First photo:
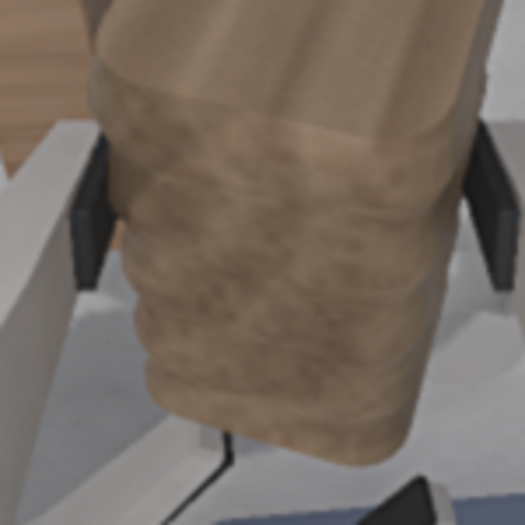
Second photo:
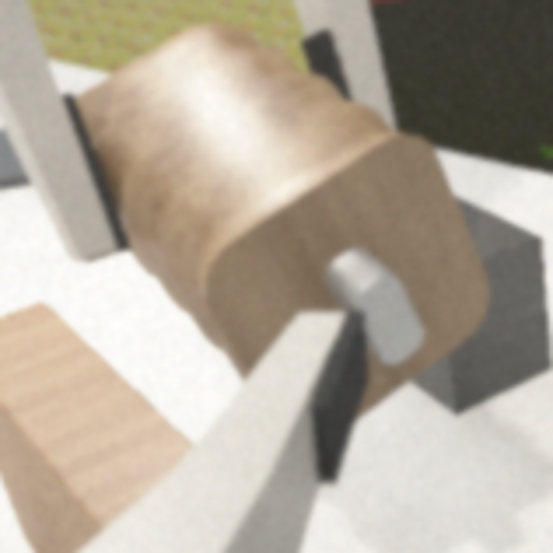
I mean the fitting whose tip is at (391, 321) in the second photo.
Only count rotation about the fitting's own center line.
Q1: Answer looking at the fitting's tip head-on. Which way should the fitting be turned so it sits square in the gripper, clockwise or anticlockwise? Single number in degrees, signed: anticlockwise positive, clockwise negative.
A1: -17
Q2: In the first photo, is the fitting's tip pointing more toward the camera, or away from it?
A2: away
